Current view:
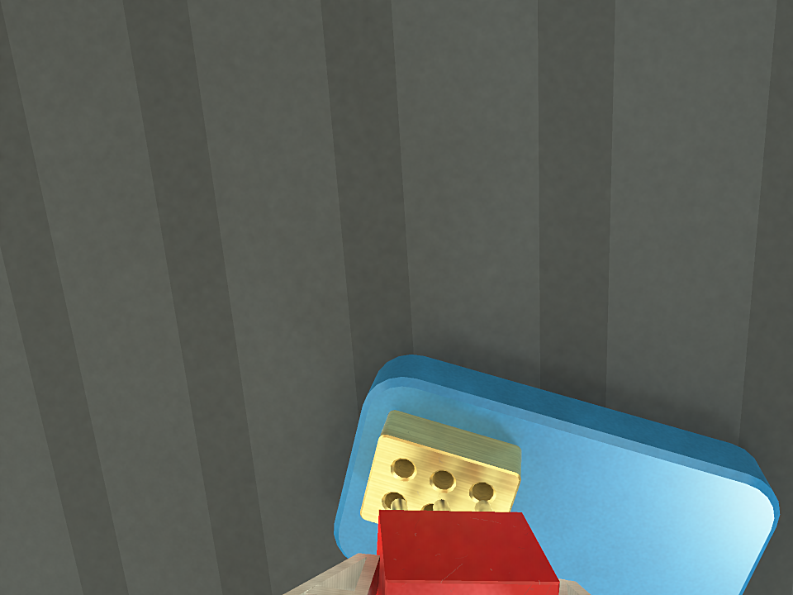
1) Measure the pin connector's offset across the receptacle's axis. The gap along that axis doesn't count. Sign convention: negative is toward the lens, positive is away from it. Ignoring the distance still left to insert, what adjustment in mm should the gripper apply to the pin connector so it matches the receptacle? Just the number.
-2.1
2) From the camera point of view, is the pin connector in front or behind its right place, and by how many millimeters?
Behind, 2.1 mm
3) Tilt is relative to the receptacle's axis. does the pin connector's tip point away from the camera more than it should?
yes
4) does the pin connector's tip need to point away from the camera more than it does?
no
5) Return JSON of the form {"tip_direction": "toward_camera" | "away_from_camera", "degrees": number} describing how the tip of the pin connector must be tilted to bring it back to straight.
{"tip_direction": "toward_camera", "degrees": 12.4}
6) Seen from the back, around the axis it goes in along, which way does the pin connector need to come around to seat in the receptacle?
Clockwise
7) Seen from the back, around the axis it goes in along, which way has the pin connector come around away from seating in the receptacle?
Counterclockwise
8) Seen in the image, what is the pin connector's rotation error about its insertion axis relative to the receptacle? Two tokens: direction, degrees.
anticlockwise 10.9
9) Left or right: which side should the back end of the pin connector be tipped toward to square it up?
Left
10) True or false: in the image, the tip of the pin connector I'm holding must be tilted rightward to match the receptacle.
True
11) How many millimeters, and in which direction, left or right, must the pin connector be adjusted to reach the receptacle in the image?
1.4 mm, left
